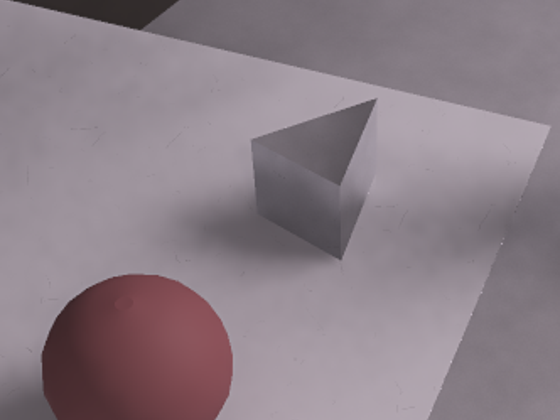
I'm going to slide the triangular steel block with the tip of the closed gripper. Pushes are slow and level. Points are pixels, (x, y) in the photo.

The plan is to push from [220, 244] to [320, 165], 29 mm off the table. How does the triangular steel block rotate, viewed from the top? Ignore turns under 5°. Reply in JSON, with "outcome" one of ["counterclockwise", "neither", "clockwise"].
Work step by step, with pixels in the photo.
In the photo, it goes mostly right.
The center of mass is at [324, 178]. Projected to the push's height, it's at [324, 162].
The push's line passes through the center of mass.
Pushing right, through the center of mass, slides it with almost no turn.
Answer: {"outcome": "neither"}
